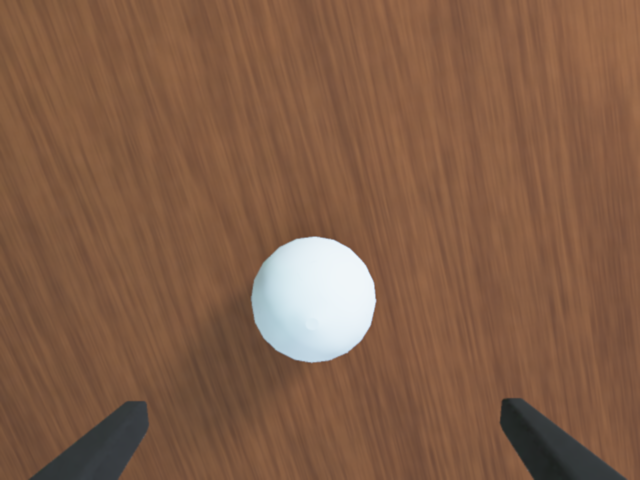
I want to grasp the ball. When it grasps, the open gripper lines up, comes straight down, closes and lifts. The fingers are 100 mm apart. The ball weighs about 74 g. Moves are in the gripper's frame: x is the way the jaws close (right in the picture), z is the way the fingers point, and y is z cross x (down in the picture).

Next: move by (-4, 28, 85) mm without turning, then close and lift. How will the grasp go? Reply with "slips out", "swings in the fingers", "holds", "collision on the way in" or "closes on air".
slips out

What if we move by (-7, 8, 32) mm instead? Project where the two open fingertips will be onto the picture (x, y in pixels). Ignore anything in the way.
(168, 378) and (442, 376)

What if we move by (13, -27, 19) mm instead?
(205, 300) and (524, 298)

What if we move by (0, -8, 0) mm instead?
(145, 389) and (502, 387)

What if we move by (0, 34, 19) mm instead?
(180, 468) and (469, 466)

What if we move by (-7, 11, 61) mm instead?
(190, 348) and (421, 347)

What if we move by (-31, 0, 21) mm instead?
(82, 375) and (381, 373)
